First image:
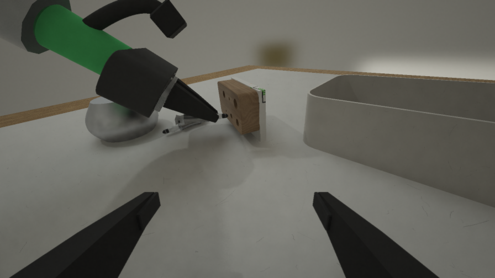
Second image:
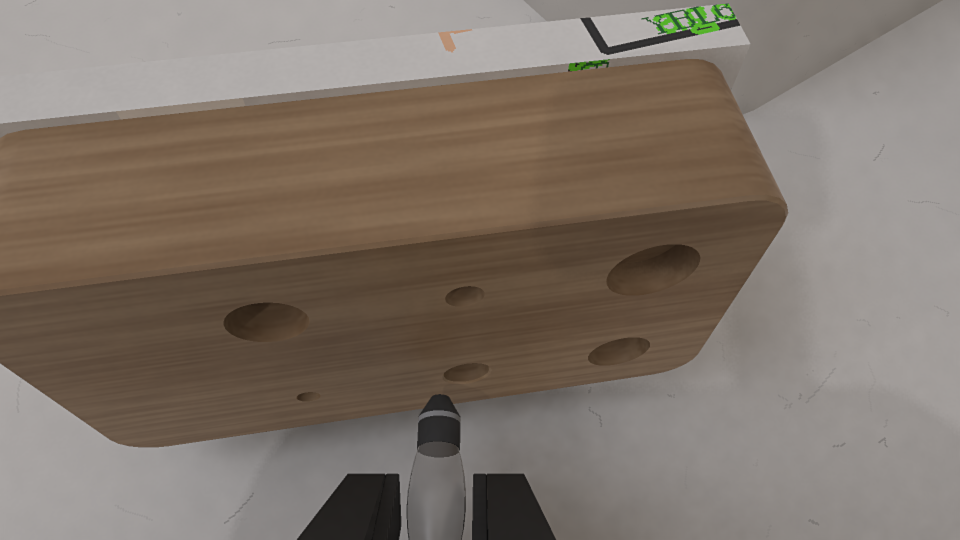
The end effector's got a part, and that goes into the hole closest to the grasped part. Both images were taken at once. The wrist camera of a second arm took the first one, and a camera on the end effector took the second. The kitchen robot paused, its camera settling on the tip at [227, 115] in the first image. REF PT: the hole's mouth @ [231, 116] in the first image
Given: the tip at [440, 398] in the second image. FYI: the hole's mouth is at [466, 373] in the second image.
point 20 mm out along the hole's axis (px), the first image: [217, 119]
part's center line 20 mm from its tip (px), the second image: [435, 526]
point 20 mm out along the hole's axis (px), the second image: [486, 497]
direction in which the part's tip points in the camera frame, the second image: [0.00, -0.81, 0.59]
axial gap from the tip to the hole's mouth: 4 mm
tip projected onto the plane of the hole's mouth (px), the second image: [437, 377]
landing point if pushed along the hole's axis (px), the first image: [230, 115]
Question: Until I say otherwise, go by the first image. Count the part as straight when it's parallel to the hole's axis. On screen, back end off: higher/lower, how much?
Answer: Higher, 7°
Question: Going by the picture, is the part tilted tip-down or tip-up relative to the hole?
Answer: tip-down
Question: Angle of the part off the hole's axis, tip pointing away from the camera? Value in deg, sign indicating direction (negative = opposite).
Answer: -7
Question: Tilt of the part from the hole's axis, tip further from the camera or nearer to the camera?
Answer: nearer
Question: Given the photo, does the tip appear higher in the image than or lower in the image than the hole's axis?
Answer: higher
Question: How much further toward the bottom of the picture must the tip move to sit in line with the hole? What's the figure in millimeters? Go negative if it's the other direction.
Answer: 2
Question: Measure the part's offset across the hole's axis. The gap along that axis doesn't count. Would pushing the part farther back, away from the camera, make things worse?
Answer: Yes
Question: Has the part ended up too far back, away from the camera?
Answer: Yes
